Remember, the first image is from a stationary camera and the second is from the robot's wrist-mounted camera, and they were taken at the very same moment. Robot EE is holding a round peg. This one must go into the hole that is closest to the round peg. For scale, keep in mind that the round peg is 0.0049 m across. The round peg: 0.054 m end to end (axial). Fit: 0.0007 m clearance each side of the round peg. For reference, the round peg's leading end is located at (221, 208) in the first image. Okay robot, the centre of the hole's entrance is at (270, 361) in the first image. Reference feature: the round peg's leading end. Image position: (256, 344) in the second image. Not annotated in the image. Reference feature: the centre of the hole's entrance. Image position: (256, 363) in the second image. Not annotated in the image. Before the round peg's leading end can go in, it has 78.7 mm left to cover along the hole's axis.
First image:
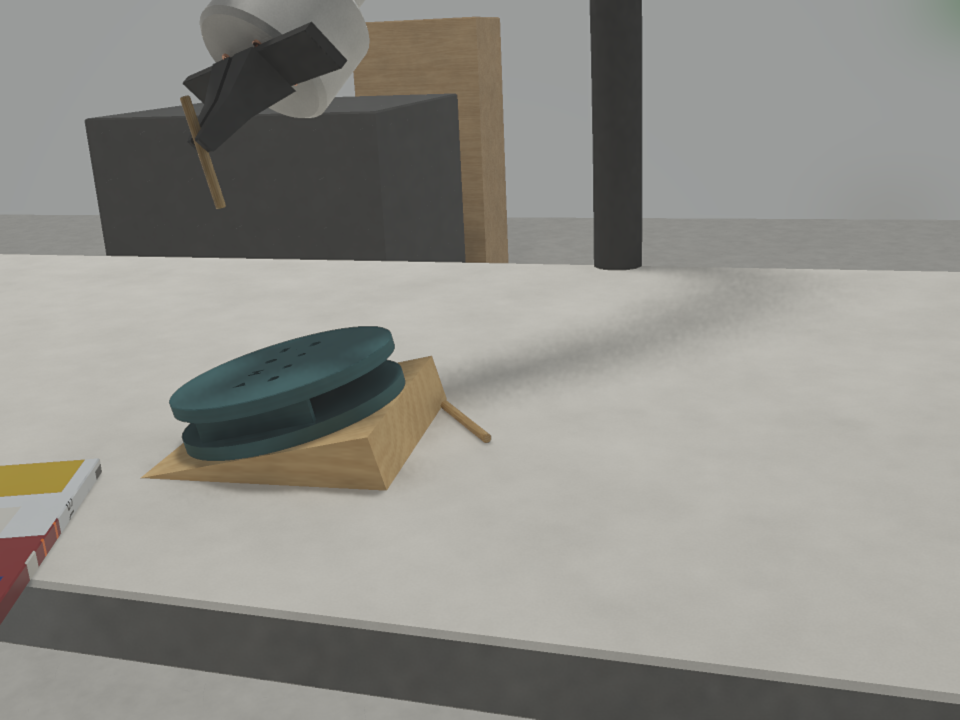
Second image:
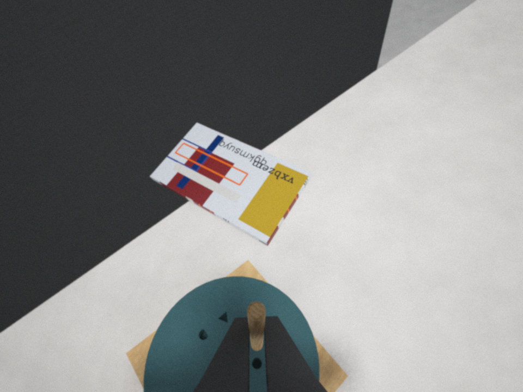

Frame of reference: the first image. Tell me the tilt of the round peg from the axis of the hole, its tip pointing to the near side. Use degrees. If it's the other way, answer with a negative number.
0
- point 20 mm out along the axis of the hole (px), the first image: (258, 323)
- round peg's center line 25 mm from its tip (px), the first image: (204, 156)
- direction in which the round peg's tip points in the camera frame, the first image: [0.25, 0.93, 0.26]
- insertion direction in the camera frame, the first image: [0.25, 0.93, 0.26]
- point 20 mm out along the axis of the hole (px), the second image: (256, 359)
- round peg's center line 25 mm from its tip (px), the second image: (256, 332)
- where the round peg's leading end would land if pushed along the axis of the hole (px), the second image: (257, 364)
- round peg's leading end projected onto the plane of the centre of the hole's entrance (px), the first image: (272, 360)
